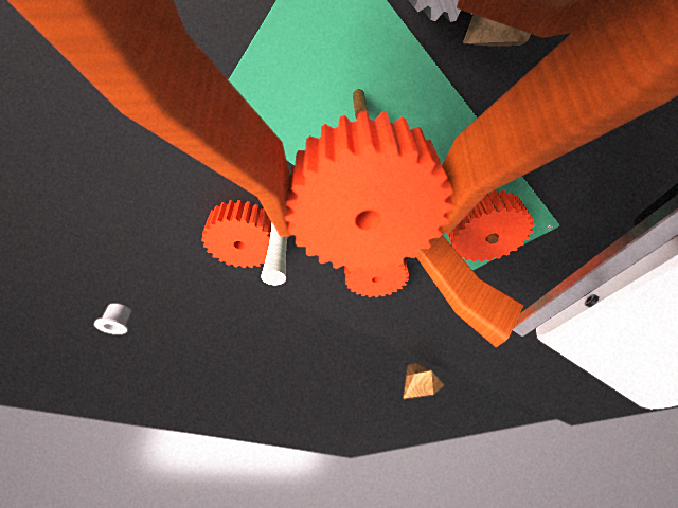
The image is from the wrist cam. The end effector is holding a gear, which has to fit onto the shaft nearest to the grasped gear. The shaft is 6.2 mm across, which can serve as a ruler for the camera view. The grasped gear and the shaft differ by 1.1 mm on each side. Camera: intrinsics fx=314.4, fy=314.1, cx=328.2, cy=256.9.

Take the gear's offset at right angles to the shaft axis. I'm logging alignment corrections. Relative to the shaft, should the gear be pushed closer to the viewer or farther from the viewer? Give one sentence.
It should be pushed farther from the viewer.

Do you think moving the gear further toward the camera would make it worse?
Yes

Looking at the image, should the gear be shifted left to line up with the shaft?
No
